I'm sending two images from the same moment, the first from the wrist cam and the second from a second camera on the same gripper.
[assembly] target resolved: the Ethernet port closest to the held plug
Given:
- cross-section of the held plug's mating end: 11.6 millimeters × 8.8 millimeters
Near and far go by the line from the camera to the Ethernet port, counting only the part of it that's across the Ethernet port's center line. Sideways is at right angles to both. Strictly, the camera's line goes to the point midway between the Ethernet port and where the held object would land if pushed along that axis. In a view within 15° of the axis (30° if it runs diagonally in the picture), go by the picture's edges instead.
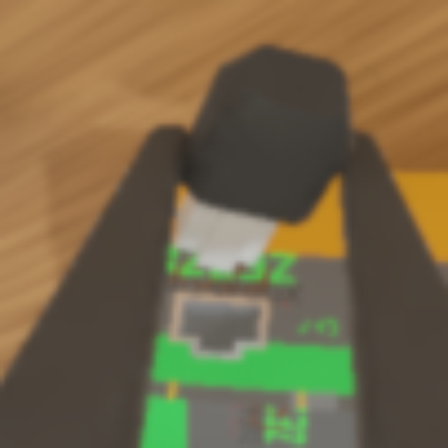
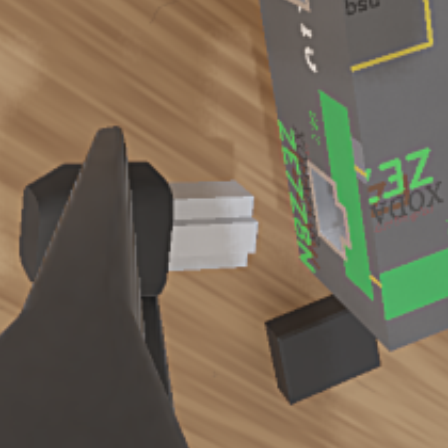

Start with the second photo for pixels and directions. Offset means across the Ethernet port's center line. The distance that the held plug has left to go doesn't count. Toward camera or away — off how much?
5.9 mm away from the camera.

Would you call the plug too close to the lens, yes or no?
No

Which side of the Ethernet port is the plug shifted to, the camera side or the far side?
The far side, 5.9 mm.

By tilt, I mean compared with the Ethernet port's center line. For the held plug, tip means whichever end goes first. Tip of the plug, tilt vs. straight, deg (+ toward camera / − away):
-10°

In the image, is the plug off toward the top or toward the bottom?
Top

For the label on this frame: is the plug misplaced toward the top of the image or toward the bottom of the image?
Top

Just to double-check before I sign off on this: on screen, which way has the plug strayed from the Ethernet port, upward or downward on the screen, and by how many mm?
Upward, 2.4 mm

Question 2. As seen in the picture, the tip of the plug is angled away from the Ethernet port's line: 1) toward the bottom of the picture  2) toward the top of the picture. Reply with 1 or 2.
1
